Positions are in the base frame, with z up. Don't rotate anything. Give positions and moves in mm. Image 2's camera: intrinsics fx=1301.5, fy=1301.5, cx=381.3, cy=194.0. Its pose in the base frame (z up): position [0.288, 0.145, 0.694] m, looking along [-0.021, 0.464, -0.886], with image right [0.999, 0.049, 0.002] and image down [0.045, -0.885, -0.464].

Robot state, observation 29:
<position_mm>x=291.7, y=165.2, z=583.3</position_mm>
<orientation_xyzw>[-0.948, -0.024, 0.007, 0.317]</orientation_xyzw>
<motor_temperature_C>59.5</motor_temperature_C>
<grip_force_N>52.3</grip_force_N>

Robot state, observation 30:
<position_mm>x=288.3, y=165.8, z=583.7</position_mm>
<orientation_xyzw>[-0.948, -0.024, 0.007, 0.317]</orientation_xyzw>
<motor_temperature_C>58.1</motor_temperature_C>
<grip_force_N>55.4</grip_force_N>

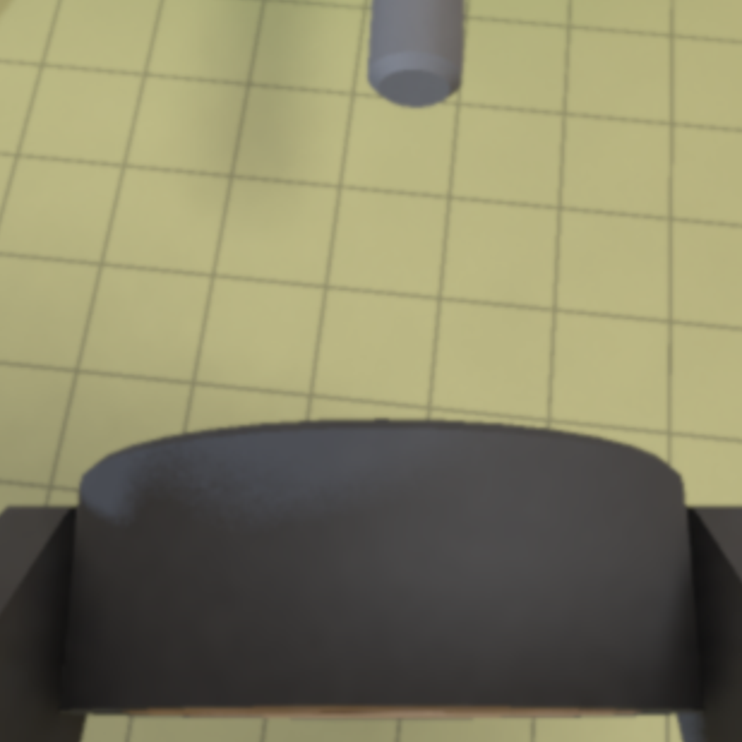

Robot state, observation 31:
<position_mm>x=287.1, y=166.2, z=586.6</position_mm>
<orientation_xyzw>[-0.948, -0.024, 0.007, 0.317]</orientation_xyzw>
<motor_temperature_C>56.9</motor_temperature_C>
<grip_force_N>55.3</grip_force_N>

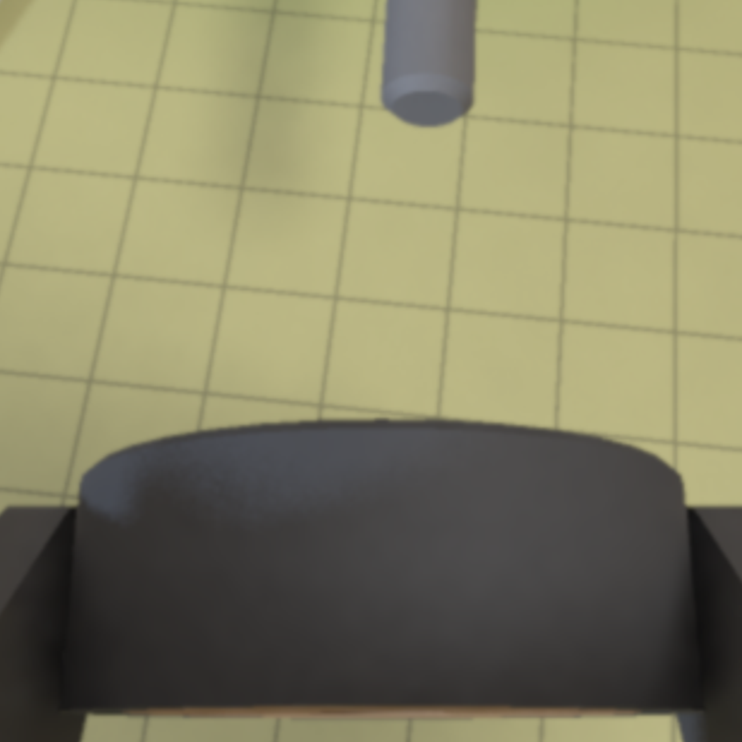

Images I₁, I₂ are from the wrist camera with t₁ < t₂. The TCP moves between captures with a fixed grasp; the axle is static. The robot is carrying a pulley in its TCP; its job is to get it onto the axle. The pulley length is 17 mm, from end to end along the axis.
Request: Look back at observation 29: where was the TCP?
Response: x=291.7, y=165.2, z=583.3

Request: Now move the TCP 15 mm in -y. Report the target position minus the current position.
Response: x=0.0, y=-15.0, z=0.0
